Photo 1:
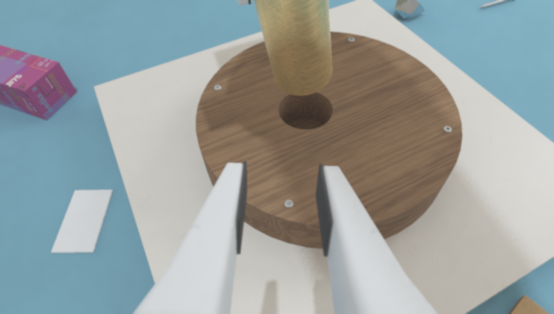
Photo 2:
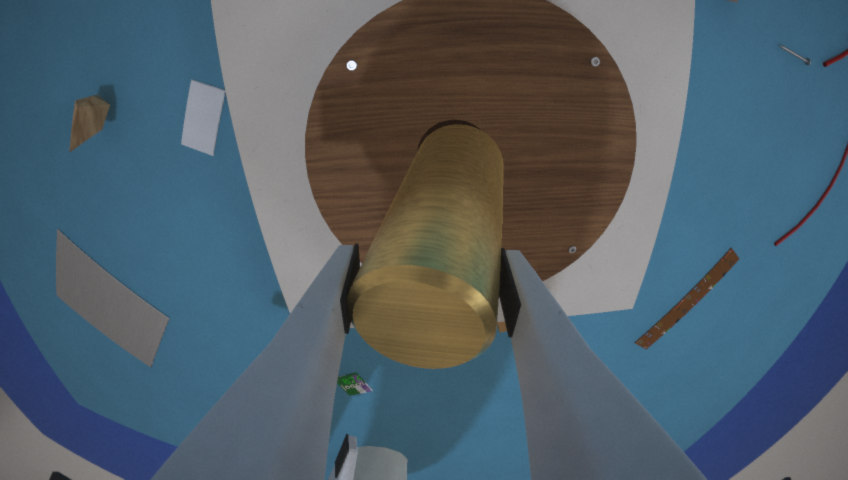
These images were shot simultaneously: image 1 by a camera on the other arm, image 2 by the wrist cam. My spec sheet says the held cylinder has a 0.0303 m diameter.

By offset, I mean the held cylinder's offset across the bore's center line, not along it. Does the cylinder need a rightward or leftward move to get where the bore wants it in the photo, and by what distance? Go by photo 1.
Rightward, 2 mm
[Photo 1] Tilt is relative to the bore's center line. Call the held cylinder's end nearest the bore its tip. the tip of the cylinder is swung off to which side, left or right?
right
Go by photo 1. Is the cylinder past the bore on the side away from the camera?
Yes
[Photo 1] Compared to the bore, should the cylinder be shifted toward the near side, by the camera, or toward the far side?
Toward the near side, 4 mm.
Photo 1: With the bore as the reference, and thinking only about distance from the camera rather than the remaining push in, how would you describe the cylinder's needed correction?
Closer to the camera
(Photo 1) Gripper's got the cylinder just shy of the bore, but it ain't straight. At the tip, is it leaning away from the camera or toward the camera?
Away
